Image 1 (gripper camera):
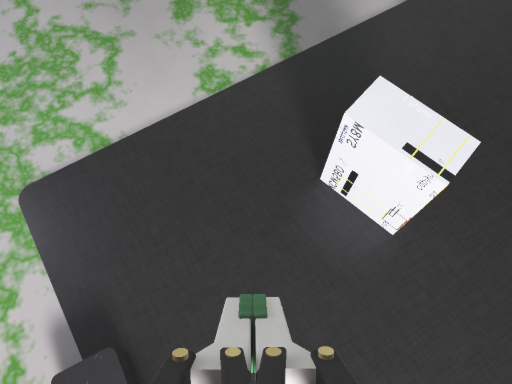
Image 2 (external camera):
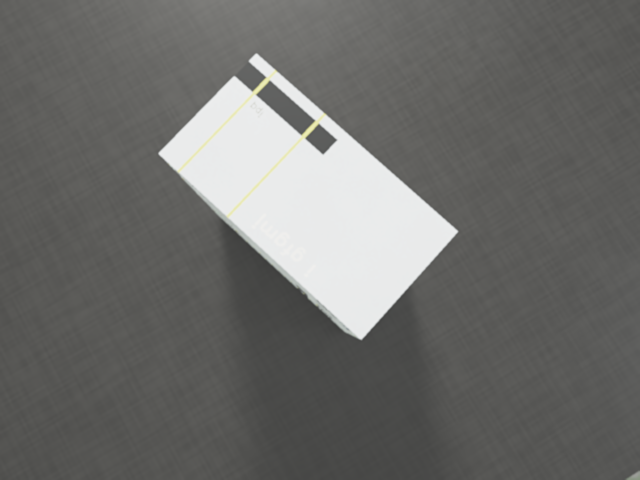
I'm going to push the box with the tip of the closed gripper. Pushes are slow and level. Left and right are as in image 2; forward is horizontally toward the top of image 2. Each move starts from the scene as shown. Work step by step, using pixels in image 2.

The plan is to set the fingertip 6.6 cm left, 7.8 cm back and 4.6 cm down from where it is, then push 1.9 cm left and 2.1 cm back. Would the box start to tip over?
Center of mass: [309, 221]
Path: [391, 113] to [323, 186]
The push is 7.2 cm up, and the edge of the base is 1.8 cm past the center of mass.
Tipping takes table friction over about 0.2, and most tables have more.
Answer: Yes.

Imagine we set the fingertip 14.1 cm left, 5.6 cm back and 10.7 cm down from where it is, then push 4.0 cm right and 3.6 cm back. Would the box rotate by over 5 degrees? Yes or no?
Center of mass: [309, 221]
Path: [176, 112] to [279, 205]
Looking along the push, its line passes 0.1 cm left of the center of mass.
That leaves almost no lever to turn it.
Answer: No
